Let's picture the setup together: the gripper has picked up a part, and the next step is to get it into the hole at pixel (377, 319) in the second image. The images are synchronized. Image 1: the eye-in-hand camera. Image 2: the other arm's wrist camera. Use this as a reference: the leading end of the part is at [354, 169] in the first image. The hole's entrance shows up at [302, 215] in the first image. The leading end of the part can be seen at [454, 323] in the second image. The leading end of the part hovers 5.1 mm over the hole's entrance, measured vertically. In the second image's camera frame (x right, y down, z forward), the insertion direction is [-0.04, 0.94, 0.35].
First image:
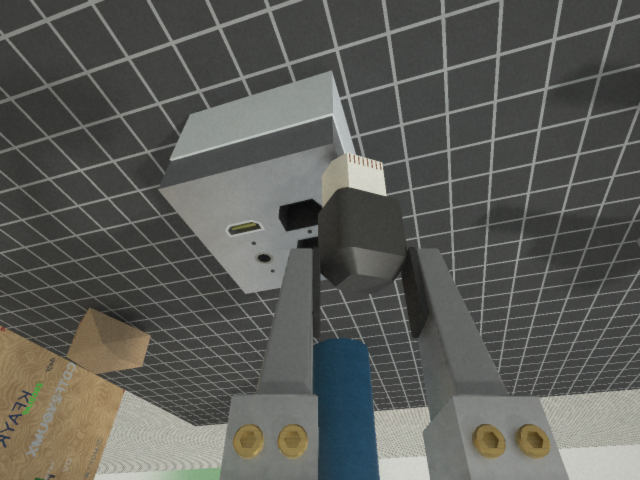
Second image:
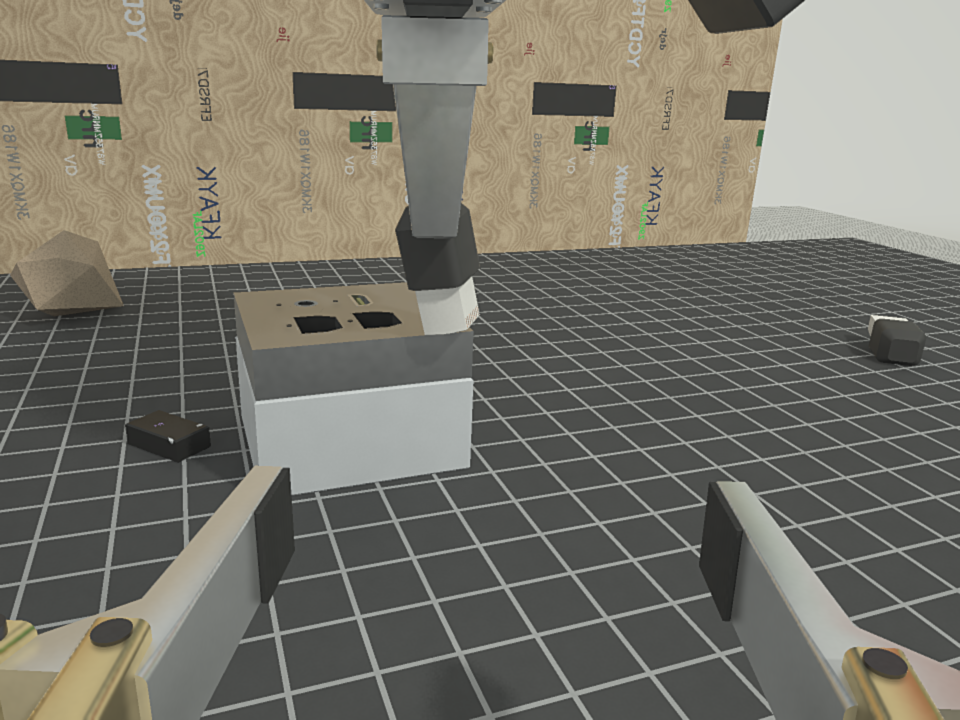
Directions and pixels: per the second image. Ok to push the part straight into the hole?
No. Tilt the part's back end 13 deg right, pivoting on its leading end. Turn it 40 deg counterclockwise, as seen from its back end. Move the part 27.2 mm left and 19.9 mm to the far side. Then guide it straight in.
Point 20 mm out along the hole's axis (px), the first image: [299, 252]
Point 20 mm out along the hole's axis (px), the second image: [377, 266]
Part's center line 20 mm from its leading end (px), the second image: [442, 268]
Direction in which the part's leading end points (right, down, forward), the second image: [0.18, 0.91, 0.38]
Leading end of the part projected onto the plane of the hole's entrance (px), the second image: [453, 337]
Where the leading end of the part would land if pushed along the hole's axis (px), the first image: [354, 161]
